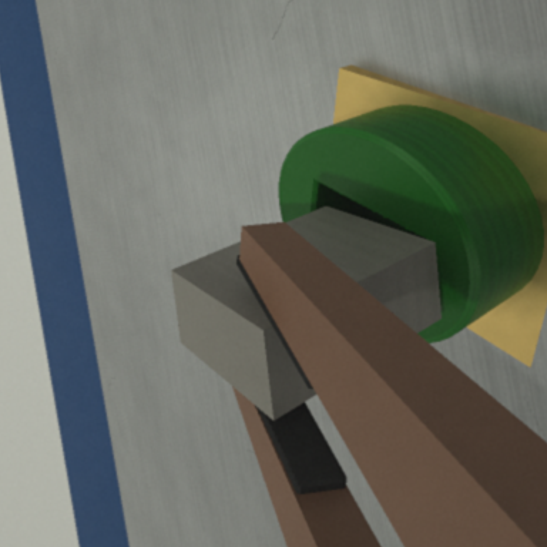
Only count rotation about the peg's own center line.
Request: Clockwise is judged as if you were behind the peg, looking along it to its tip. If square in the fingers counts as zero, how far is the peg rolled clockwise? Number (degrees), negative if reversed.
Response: -13
